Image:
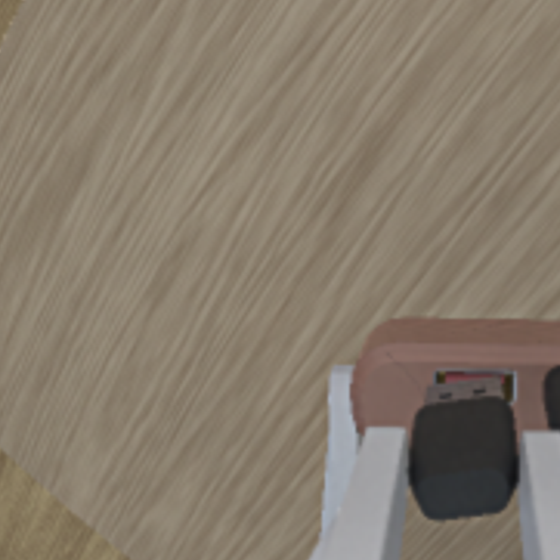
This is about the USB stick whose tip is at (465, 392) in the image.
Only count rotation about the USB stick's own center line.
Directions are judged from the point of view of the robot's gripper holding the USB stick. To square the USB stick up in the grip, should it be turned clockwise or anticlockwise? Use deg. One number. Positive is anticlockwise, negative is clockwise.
-10
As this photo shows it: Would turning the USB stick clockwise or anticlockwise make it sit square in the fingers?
clockwise
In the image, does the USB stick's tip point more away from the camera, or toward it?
away
